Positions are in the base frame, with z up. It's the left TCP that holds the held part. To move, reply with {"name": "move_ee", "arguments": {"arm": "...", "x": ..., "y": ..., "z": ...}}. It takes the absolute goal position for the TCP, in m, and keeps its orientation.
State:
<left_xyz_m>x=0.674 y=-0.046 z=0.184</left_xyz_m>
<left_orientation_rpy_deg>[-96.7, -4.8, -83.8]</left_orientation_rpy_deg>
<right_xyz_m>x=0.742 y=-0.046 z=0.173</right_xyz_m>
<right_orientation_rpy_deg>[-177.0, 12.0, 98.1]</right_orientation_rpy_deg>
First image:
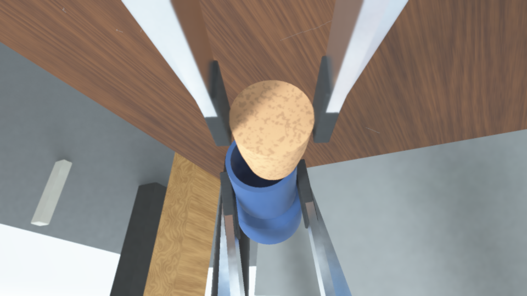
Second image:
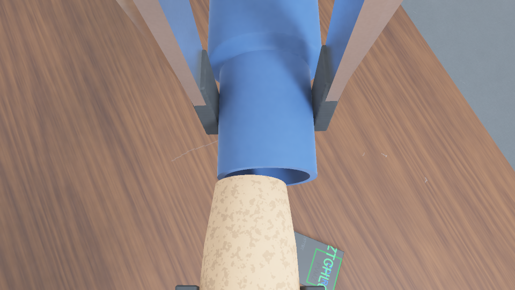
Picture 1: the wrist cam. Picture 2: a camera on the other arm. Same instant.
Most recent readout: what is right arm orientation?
[-177.0, 12.0, 98.1]
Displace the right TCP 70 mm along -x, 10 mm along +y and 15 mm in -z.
{"name": "move_ee", "arguments": {"arm": "right", "x": 0.672, "y": -0.036, "z": 0.158}}
